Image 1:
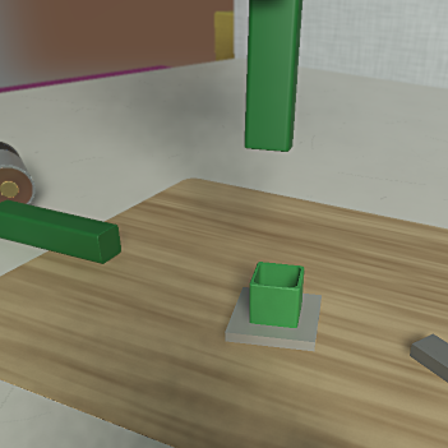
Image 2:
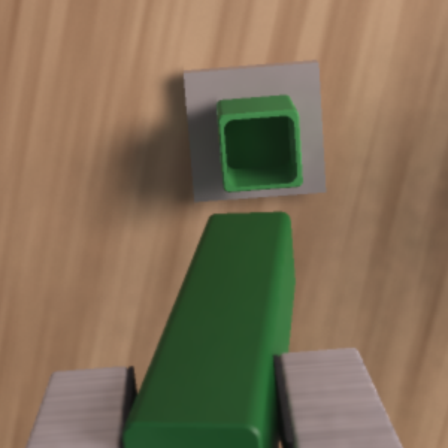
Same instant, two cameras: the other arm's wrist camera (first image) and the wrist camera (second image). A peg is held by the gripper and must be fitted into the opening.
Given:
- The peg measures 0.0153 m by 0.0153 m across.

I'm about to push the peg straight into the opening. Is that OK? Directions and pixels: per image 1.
Not yet. Swing the peg's tail end 8.9° closer to the camera, pivoting on its tip. Shift the peg 4.8 mm right and 6.4 mm closer to the camera. Then push it straight in.
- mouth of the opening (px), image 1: [277, 274]
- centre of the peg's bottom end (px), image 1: [269, 147]
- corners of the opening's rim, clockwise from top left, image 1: [260, 262], [301, 266], [296, 287], [252, 283]
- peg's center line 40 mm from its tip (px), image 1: [275, 16]
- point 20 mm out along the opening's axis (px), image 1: [279, 226]
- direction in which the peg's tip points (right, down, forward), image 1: [-0.07, 0.91, 0.40]
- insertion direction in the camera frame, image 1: [-0.05, 0.84, 0.54]
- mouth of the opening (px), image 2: [260, 151]
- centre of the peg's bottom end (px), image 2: [251, 251]
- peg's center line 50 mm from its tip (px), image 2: [215, 403]
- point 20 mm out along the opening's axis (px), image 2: [268, 176]
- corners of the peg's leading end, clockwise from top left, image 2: [206, 213], [290, 210], [296, 289], [214, 291]
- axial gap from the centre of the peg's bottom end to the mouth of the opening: 46.7 mm
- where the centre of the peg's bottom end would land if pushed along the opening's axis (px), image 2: [238, 176]
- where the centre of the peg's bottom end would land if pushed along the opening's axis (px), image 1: [265, 266]
